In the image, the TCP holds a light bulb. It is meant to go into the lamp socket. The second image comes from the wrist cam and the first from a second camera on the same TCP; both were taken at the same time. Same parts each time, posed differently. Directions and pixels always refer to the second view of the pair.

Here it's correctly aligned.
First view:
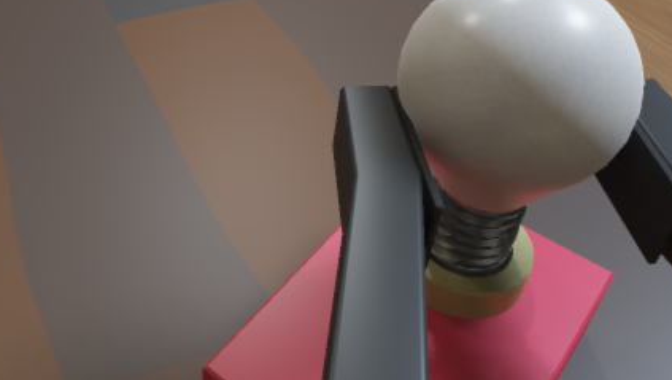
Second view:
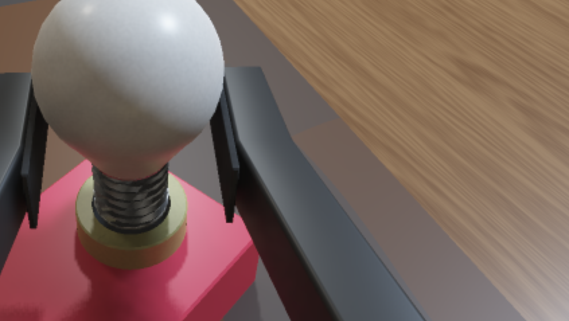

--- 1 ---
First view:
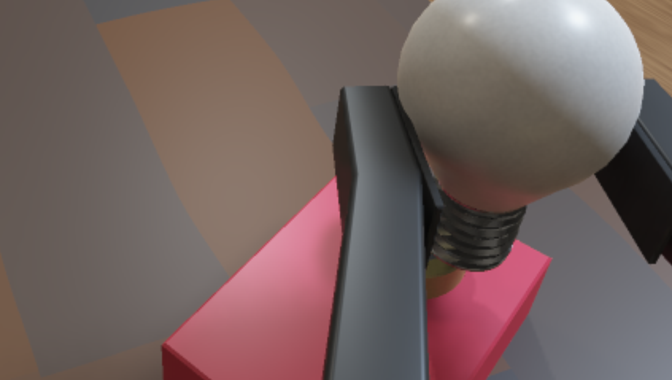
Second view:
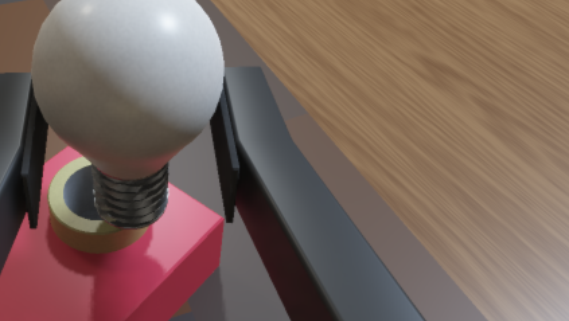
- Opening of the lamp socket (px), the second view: [100, 190]
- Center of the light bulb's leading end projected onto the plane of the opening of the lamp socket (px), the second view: [131, 217]
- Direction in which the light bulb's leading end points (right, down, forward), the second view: [0.01, 0.79, 0.62]
